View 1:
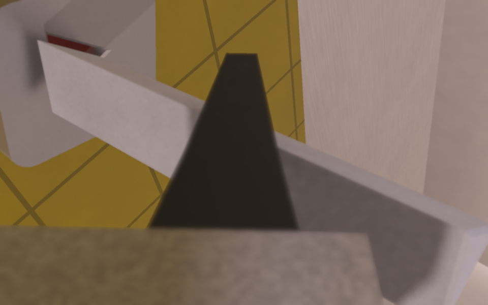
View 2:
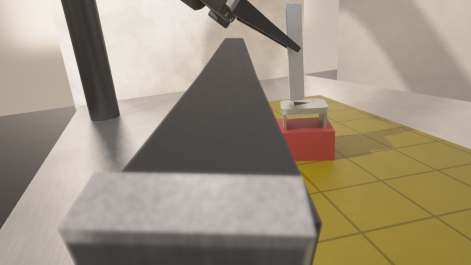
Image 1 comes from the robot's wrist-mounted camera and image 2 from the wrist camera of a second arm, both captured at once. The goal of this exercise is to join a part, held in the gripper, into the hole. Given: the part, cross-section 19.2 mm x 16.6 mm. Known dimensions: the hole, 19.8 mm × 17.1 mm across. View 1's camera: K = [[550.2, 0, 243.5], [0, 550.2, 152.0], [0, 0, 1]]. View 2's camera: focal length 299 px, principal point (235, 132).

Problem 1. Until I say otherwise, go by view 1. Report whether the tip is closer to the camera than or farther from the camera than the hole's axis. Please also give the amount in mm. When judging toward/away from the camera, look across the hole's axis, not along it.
closer, 5 mm

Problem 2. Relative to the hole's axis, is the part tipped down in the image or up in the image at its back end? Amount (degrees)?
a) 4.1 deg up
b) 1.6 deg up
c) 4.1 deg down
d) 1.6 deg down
a

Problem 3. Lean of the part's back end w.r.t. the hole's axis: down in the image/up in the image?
up

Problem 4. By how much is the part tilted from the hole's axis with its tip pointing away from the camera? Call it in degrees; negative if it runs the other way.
5.1

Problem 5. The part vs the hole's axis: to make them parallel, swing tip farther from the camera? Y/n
no

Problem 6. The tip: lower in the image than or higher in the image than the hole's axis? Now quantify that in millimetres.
lower, 2 mm

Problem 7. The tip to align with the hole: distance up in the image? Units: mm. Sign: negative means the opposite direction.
2
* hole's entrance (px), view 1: (72, 64)
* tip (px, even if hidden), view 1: (63, 69)
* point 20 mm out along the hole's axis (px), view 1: (122, 94)
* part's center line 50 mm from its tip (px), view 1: (207, 138)
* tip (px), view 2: (294, 100)
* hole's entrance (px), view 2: (299, 103)
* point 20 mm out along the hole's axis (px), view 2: (299, 85)
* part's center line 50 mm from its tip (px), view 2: (292, 55)
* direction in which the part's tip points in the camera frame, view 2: [0.08, 0.98, 0.20]
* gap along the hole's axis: 3 mm
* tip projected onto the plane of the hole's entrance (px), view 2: (294, 103)
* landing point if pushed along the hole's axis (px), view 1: (54, 64)
